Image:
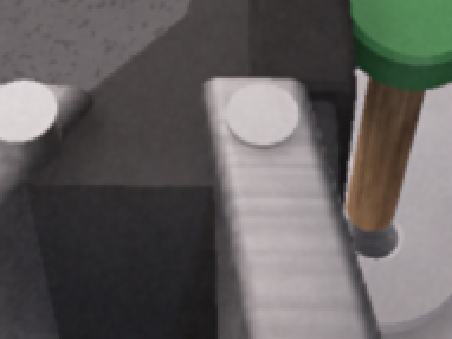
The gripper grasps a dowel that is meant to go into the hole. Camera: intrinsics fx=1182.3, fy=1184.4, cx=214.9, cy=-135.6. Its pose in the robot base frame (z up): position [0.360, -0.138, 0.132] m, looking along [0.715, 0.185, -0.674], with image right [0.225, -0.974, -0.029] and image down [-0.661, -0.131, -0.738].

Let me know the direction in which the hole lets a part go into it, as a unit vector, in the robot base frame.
[0.00, 0.00, -1.00]

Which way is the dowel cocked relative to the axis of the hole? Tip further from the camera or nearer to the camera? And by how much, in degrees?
Further, 6 deg

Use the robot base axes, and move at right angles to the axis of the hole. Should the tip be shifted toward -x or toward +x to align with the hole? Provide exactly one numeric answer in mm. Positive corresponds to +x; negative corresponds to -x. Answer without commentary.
2.9

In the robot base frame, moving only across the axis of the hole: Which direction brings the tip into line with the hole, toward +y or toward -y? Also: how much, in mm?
-y, 0.6 mm

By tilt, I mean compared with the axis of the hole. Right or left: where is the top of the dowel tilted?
right

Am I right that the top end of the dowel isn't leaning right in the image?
No

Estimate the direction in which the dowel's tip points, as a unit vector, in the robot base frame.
[0.10, 0.05, -0.99]

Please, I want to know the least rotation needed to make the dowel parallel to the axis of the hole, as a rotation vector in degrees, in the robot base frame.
[-3, 6, 0]

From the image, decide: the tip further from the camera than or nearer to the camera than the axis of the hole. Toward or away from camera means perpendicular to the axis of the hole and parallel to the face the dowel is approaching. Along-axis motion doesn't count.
Nearer

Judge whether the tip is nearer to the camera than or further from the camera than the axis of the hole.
Nearer
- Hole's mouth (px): [374, 234]
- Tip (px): [370, 208]
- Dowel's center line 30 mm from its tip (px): [405, 45]
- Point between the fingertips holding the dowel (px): [403, 9]
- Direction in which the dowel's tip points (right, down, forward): [0.00, 0.66, 0.75]
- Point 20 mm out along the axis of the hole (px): [387, 124]
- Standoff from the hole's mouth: 9.7 mm
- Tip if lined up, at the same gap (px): [380, 184]
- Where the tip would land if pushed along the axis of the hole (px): [365, 257]
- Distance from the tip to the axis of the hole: 3.0 mm
